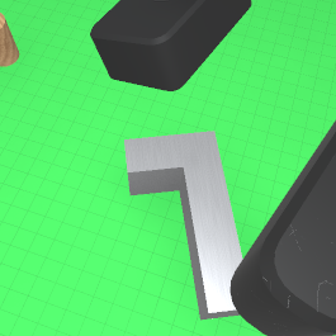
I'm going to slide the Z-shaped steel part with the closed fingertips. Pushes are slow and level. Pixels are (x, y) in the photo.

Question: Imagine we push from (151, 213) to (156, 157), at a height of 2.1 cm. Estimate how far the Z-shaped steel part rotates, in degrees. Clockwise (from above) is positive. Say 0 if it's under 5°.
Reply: 13
